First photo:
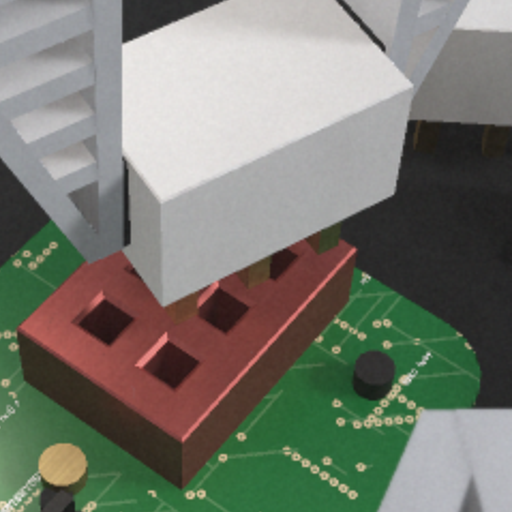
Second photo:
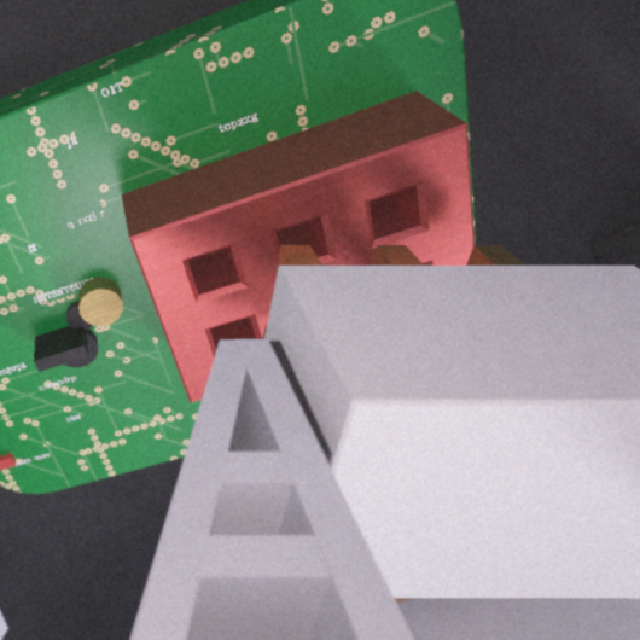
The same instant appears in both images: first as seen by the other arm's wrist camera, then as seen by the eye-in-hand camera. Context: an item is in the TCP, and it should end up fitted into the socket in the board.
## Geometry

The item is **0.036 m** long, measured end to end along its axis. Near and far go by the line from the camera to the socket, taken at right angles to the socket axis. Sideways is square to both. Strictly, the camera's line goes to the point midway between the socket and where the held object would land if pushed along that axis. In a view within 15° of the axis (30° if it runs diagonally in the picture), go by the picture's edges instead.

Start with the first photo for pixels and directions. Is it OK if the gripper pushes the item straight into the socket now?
No. Turn the item 21° counterclockwise, as seen from its rear end. Move the item 5.7 mm left and 4.0 mm towards the camera. Then push it straight in.

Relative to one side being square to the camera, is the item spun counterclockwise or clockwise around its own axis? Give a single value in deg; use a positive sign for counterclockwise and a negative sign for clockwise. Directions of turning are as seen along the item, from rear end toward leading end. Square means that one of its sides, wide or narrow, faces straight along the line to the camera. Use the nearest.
34
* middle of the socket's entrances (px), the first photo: (189, 286)
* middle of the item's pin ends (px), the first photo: (229, 247)
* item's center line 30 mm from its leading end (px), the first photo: (235, 107)
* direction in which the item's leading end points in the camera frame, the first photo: [-0.01, 0.55, 0.84]
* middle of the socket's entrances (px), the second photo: (311, 282)
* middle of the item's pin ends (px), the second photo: (376, 298)
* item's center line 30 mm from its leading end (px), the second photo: (497, 465)
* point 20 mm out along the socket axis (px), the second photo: (366, 372)
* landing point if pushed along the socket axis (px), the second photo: (363, 280)
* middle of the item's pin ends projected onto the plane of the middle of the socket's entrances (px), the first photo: (229, 265)
